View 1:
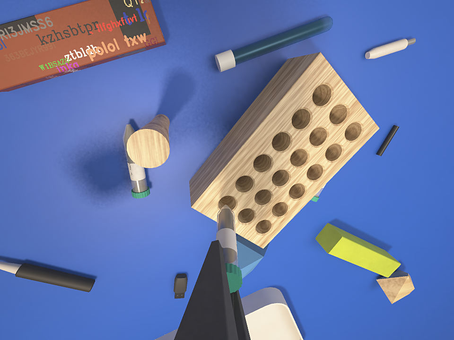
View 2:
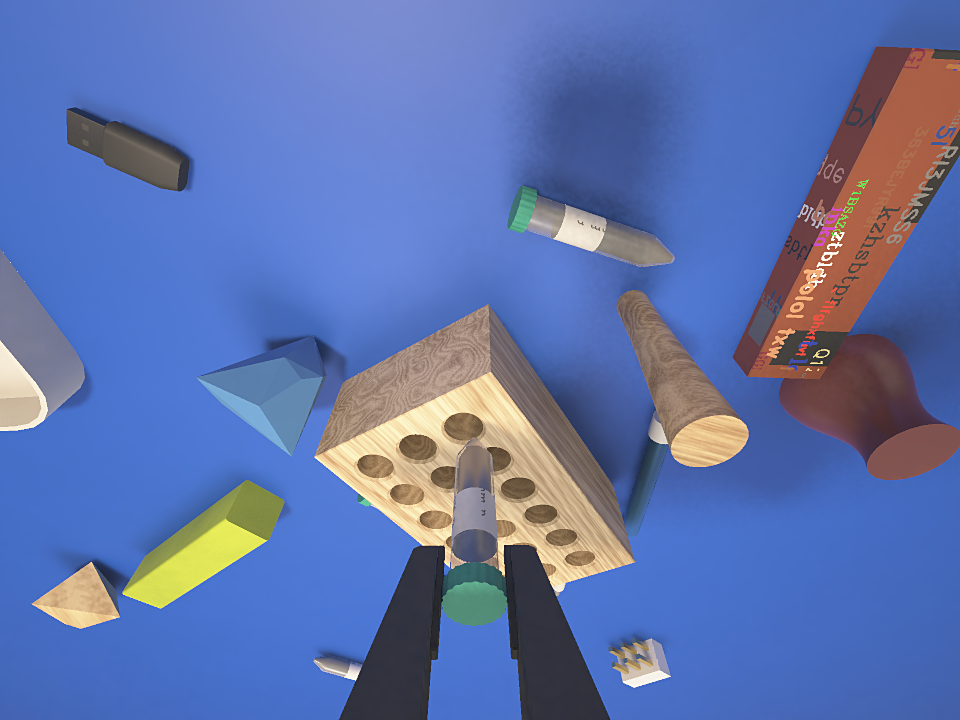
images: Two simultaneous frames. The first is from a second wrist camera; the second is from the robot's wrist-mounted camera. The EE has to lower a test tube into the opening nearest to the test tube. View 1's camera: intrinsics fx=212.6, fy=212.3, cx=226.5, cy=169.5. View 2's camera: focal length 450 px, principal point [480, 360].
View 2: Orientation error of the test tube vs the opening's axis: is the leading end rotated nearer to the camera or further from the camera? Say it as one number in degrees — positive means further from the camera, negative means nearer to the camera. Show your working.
If it were straight, the test tube would be seen about 47° from end-on
It's seen about 36° from end-on
Its back end leans 47 - 36 = 11° nearer to the camera, so its leading end points further from the camera
Final answer: 11
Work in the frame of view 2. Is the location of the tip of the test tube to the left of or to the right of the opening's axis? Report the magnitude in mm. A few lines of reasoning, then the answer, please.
Leading end at [474, 440], opening at [463, 429]
Gap along the axis ≈ 7.8 mm
Pushed straight in, it lands at [474, 426]
Its miss has a component of 10.8 px to the right
Scale that way ≈ 2.57 px/mm
Offset = 10.8 / 2.57 = 4.2 mm
Final answer: Right, 4.2 mm
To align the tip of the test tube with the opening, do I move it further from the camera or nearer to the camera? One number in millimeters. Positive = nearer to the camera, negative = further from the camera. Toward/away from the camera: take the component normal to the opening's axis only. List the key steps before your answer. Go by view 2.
View 2: leading end at [474, 440], opening at [463, 429]
View 1: leading end at [225, 206], opening at [227, 204]
Let g be the gap along the axis, d the offset away from view 2's camera, and s the offset to the right in view 2
s ≈ 4.2 mm
In view 2 it looks 4.2 mm out along the axis: 0.71 g + 0.71 d - 0.01 s = 4.2
In view 1 it looks -1.8 mm across the axis (right is positive): 1.0 d + 0.02 s = -1.8
Solving: g = 7.9 mm, d = -1.9 mm
Final answer: -1.9
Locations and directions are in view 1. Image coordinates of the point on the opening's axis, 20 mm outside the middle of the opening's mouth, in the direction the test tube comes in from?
[232, 218]
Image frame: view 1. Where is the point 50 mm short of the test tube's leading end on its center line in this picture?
[226, 257]
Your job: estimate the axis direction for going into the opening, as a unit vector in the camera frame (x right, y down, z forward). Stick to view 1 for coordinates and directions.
[-0.19, -0.38, 0.90]
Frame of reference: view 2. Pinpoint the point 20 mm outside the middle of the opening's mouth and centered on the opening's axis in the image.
[462, 469]
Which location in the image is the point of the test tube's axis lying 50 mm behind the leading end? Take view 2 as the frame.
[474, 548]
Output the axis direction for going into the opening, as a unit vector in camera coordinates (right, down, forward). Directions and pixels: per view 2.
[0.00, -0.59, 0.81]
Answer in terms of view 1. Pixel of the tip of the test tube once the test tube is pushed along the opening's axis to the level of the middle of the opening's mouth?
[223, 201]
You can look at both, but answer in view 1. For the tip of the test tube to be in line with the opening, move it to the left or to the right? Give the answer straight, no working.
Right
